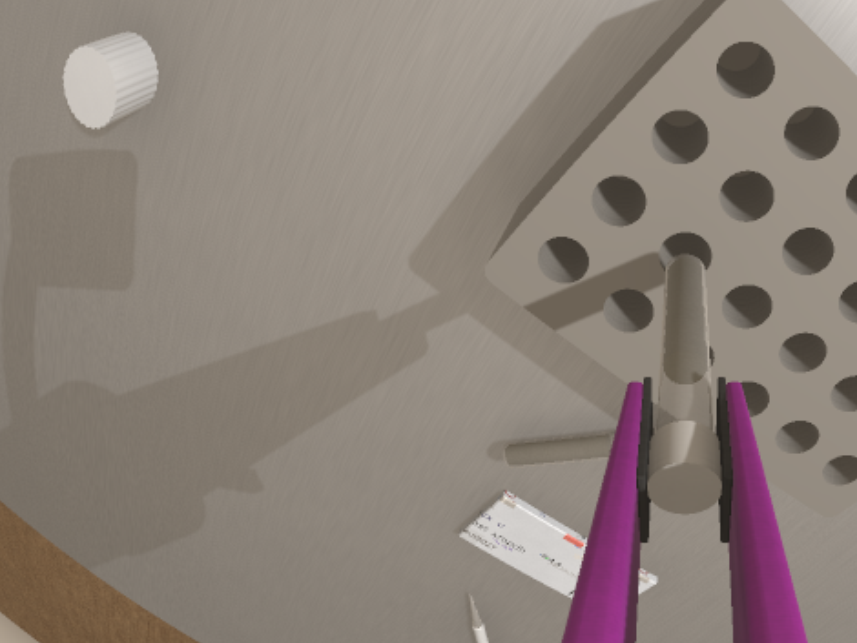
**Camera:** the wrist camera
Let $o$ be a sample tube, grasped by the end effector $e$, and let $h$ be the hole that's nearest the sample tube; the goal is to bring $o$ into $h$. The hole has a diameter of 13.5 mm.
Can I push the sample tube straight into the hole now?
Yes. It's lined up and straight, so push it straight in.
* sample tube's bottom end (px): (685, 270)
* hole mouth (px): (685, 256)
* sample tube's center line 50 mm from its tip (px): (684, 397)
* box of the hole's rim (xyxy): [658, 232, 711, 279]
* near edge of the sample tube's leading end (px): (685, 254)
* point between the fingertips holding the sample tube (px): (684, 410)
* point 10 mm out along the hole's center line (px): (685, 274)
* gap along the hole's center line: 7 mm
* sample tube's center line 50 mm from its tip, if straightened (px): (685, 398)
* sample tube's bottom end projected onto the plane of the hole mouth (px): (685, 256)
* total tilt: 0°
